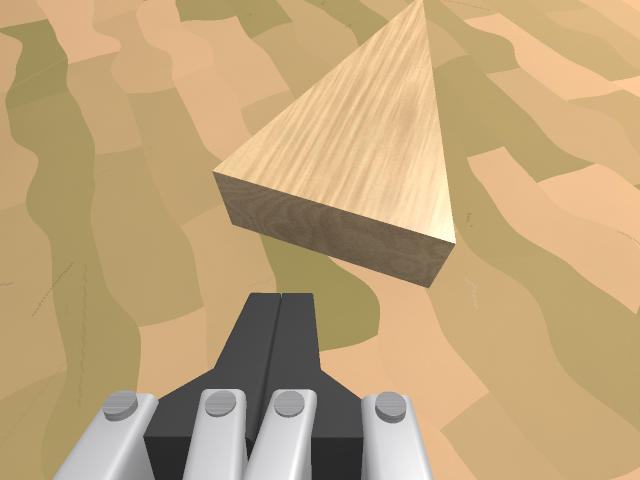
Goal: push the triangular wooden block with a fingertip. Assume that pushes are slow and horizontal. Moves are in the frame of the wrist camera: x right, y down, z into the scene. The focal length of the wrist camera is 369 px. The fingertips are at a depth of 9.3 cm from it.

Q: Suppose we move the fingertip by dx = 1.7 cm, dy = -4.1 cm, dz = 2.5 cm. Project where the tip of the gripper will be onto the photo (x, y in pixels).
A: [344, 180]

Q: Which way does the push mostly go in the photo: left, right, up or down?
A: up

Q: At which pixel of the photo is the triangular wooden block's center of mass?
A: [364, 144]

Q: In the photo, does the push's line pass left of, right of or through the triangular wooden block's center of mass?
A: Through it

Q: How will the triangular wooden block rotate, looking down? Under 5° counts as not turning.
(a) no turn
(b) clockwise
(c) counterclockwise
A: a
